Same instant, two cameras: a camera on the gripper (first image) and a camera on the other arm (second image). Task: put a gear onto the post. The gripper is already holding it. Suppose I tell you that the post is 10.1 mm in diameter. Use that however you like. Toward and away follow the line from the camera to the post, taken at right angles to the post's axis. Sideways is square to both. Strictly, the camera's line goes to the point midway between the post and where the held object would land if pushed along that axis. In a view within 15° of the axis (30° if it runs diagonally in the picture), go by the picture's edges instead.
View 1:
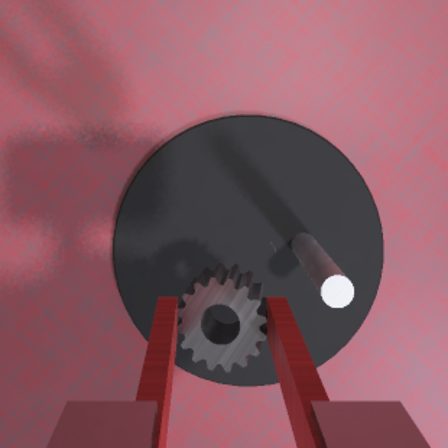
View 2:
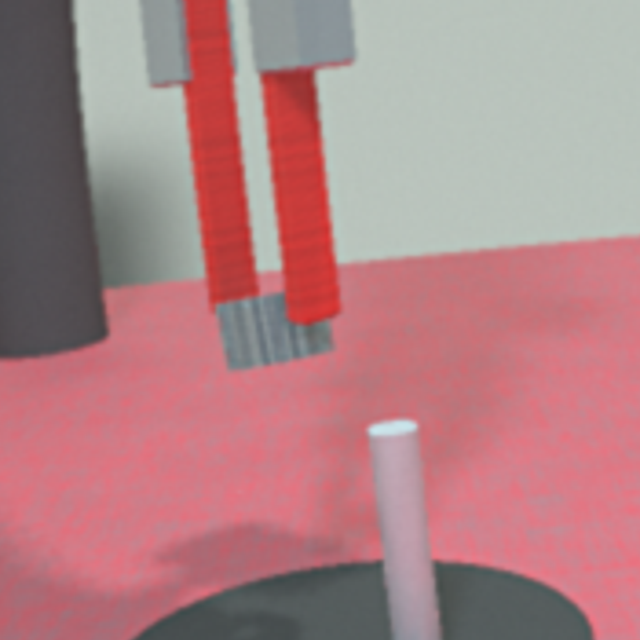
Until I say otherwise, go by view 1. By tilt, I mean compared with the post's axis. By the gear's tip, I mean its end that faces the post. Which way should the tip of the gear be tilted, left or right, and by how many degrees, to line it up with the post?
Left, 8 degrees

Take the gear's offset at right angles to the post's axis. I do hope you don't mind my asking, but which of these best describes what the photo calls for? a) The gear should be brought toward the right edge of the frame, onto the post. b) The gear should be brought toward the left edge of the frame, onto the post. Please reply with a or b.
a

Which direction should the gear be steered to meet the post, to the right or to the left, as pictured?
It should be steered to the right.

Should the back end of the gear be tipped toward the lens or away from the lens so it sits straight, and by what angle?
Away from the lens, 6°

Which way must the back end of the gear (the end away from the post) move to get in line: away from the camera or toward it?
Away from the camera

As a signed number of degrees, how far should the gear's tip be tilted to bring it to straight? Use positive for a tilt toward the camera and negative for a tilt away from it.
+6°
